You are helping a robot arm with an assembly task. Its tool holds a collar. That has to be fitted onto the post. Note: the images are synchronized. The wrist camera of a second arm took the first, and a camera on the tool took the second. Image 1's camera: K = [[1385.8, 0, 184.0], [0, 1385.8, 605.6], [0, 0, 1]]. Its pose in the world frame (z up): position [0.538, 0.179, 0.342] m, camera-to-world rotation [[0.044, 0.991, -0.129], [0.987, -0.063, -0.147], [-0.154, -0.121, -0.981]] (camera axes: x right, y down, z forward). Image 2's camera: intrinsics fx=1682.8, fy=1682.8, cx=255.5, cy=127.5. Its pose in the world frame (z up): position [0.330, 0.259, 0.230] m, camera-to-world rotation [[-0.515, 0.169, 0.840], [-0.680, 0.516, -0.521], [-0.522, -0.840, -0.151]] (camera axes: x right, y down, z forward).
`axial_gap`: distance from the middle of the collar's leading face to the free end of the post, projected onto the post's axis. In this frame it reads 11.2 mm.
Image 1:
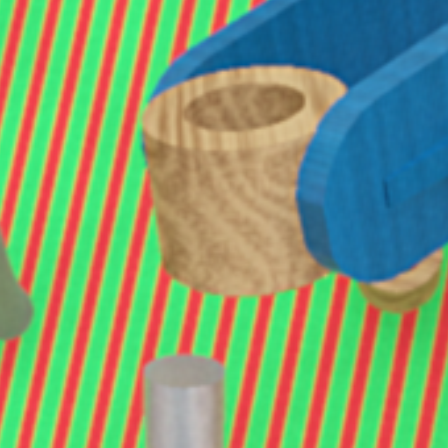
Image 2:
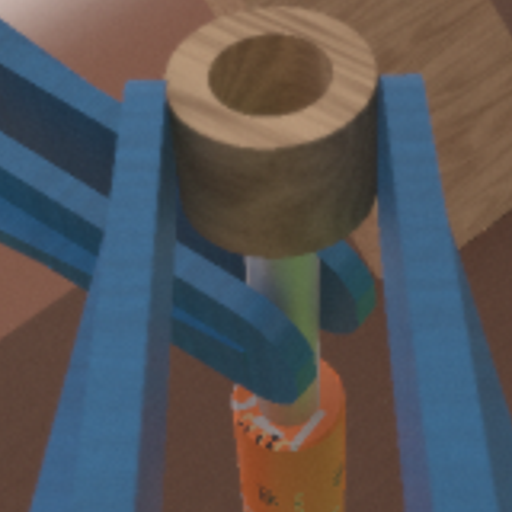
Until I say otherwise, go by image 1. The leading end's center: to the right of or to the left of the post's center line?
Right
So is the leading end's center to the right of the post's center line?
Yes
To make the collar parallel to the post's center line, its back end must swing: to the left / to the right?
Right
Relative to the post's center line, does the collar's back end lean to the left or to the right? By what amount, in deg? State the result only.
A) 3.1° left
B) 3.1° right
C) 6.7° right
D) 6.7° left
D
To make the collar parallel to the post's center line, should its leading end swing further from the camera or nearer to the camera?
Nearer
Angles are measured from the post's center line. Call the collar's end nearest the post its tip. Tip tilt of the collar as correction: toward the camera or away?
As correction, the tip should be tilted 7.3° toward the camera.
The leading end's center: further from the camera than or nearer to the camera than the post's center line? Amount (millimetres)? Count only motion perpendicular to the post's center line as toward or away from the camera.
7.1 mm further
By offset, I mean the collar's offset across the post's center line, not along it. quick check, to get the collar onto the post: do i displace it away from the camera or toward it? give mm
toward the camera, 7.1 mm
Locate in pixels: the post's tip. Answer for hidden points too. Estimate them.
x=184, y=370
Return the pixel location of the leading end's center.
x=257, y=249
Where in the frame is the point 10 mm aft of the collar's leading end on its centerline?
x=249, y=162
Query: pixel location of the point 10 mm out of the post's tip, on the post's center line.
x=184, y=283
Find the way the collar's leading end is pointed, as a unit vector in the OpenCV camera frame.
[0.12, 0.75, 0.65]
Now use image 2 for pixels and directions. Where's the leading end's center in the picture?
x=278, y=186
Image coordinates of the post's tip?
x=276, y=167
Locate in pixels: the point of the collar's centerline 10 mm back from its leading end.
x=273, y=117
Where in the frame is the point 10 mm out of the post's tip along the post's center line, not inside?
x=274, y=114
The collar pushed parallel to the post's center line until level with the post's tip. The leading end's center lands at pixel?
x=281, y=243
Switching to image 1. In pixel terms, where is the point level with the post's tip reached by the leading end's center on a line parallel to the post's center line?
x=254, y=345
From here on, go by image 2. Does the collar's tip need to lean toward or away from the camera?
It needs to lean away from the camera.
